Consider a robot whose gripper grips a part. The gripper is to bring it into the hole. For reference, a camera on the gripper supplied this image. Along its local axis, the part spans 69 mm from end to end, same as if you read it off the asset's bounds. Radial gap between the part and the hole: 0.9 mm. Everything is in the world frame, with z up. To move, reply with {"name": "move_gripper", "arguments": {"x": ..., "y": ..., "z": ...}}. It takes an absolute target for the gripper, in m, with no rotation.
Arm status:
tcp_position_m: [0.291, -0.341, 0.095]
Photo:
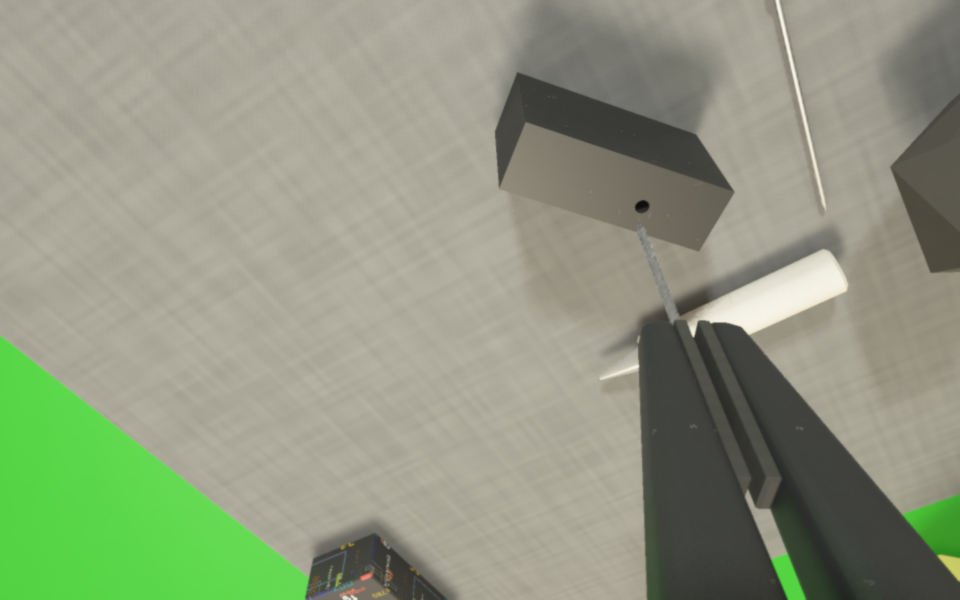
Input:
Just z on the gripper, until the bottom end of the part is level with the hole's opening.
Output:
{"name": "move_gripper", "arguments": {"x": 0.291, "y": -0.341, "z": 0.078}}
